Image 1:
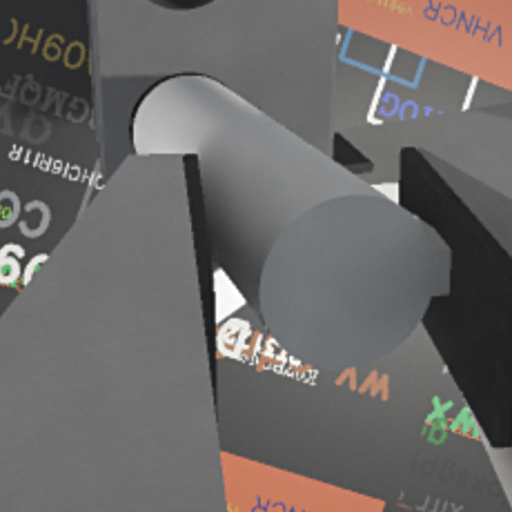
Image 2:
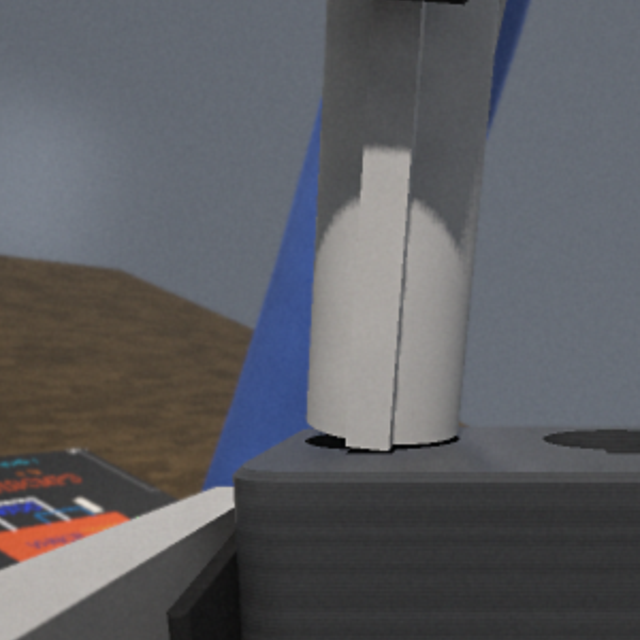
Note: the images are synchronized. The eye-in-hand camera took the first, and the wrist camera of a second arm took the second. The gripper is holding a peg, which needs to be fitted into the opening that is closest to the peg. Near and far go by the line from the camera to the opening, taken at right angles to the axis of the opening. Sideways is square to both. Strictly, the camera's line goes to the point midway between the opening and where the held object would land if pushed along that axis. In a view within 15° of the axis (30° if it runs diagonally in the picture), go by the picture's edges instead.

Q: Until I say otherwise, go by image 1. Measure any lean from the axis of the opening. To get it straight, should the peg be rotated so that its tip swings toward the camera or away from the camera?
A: Toward the camera

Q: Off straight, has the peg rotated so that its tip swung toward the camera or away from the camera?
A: Away from the camera

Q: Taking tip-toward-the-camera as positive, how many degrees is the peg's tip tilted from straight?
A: -4 degrees

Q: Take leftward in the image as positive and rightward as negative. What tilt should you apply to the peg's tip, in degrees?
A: -8°

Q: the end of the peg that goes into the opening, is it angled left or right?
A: left
